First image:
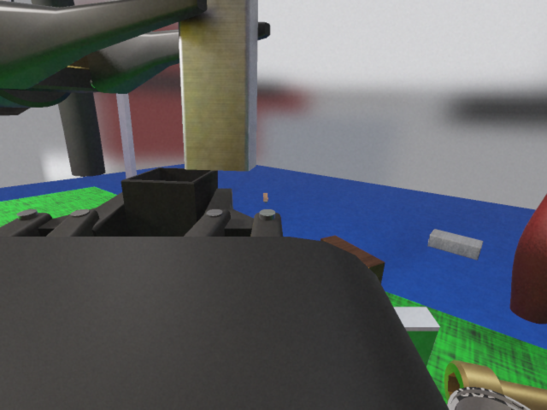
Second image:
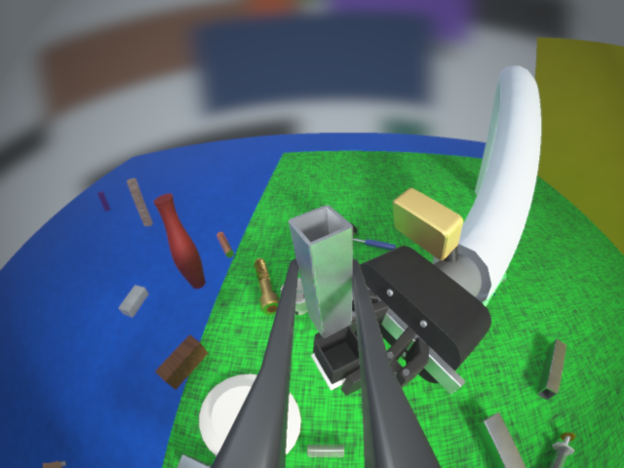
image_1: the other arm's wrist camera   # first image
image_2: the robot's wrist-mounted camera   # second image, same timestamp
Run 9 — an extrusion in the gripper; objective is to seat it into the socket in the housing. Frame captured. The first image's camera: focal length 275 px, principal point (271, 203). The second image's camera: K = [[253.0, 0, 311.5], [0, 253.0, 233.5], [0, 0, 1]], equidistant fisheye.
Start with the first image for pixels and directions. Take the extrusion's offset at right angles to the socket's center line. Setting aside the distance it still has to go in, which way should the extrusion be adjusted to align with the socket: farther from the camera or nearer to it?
Farther
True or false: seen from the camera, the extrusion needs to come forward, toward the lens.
False
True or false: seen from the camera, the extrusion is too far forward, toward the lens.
True
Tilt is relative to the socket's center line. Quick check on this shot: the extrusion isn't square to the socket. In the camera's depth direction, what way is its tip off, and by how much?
Toward the camera, 4.0°
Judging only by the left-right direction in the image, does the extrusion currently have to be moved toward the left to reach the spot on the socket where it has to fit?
Yes
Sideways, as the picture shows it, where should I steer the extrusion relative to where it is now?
Further left
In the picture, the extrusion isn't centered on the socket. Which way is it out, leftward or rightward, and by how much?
Rightward, 16.8 mm
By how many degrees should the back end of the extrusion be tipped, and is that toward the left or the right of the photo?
1.8°, toward the left.
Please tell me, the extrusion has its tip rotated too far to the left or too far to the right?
Too far to the left.
